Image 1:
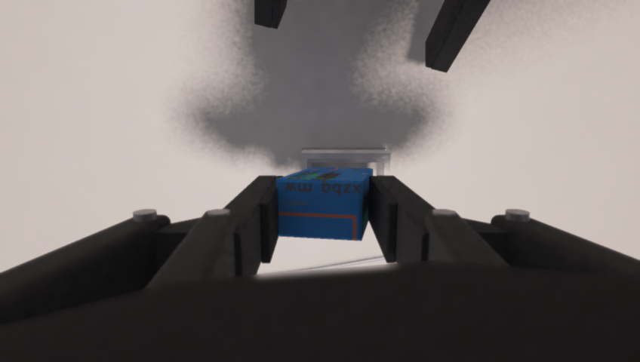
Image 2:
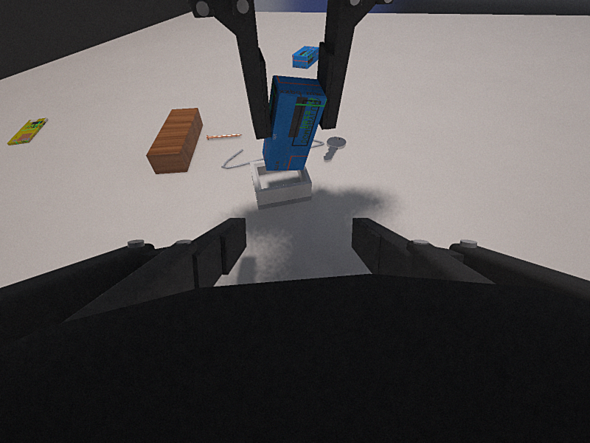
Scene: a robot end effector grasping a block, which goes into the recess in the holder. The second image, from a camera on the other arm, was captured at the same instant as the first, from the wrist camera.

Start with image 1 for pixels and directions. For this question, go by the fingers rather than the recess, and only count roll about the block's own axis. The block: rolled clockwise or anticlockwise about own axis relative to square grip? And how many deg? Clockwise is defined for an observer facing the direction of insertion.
0 degrees

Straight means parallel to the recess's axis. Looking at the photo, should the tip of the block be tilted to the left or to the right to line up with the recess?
To the left.

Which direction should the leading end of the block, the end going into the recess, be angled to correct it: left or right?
left

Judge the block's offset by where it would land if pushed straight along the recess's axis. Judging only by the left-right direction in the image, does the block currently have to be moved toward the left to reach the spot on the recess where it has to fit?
No

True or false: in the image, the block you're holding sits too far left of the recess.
True

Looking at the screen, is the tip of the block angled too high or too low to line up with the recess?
Too low

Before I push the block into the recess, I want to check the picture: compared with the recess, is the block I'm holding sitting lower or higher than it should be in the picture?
higher

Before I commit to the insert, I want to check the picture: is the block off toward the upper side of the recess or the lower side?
It's off toward the upper side in the picture.
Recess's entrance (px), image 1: [345, 187]
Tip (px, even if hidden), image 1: [342, 188]
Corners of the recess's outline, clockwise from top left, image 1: [311, 163], [380, 163], [378, 212], [311, 212]
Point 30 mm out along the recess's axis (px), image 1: [350, 203]
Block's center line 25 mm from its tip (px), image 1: [333, 195]
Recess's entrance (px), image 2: [279, 172]
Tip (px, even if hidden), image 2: [282, 162]
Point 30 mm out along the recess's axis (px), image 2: [277, 138]
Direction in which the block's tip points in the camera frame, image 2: [-0.21, 0.54, 0.81]
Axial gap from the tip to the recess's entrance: 11.4 mm
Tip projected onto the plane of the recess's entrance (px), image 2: [283, 173]
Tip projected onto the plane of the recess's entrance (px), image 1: [341, 183]

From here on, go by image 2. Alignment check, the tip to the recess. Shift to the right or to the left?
Left
